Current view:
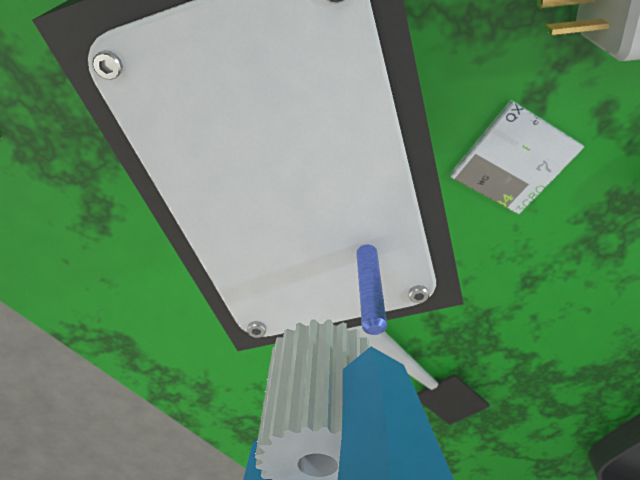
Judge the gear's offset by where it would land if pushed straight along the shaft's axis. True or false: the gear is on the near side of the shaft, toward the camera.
True
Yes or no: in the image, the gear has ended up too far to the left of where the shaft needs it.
Yes
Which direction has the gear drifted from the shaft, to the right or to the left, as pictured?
It has drifted to the left.
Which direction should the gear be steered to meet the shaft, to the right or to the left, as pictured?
It should be steered to the right.
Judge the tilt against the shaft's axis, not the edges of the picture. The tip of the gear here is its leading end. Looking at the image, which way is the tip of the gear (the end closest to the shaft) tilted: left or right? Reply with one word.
right
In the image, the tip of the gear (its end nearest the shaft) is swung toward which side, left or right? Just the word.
right
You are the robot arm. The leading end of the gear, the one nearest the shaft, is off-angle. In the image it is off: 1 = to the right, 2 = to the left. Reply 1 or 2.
1
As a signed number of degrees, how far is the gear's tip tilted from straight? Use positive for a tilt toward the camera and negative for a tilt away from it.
-2.9°
